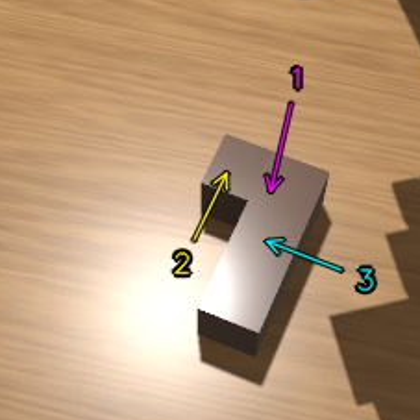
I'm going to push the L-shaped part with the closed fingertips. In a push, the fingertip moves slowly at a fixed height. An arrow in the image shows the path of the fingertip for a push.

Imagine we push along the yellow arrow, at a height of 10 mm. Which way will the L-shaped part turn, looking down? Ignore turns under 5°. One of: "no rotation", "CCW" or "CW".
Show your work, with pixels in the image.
The push goes from [193, 240] to [226, 173].
In the image, it goes mostly up.
The center of mass is at [257, 237].
The push's line passes left of the center of mass.
Pushing up, left of the center of mass, turns it clockwise.
Answer: CW
